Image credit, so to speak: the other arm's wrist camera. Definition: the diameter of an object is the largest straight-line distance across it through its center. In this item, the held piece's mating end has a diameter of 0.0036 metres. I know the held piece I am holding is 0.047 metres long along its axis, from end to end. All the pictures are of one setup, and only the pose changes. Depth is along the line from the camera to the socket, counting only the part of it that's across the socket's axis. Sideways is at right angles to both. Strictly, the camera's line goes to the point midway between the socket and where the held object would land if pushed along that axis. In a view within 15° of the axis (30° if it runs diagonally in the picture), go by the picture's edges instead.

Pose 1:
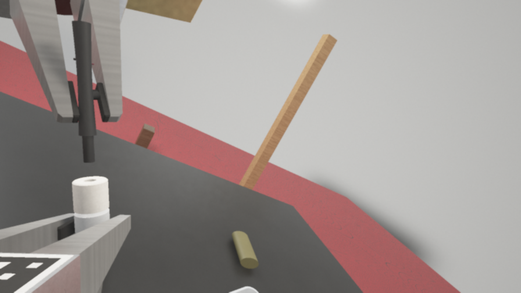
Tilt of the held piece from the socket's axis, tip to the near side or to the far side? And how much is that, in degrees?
0°
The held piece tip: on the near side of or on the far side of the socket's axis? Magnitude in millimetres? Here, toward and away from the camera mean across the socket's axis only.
0.0 mm
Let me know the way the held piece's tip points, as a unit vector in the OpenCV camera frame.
[-0.04, 0.99, 0.15]

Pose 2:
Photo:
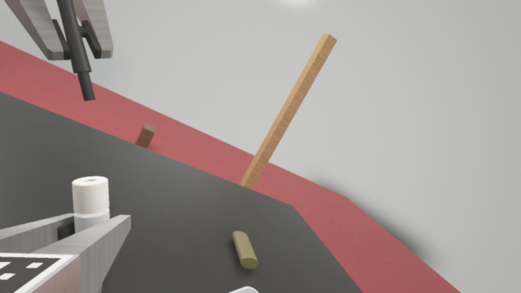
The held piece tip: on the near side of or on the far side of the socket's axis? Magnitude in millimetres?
far side, 0.2 mm
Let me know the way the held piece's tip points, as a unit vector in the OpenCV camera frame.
[0.14, 0.97, 0.20]

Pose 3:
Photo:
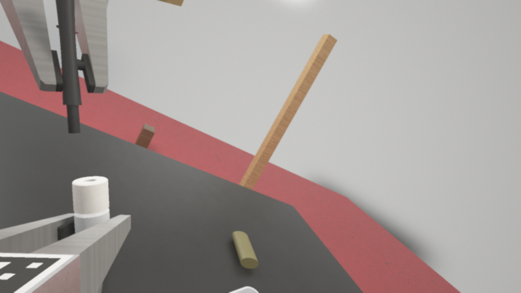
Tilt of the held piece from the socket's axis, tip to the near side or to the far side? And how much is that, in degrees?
near side, 2°
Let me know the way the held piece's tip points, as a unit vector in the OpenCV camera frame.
[-0.01, 0.99, 0.13]
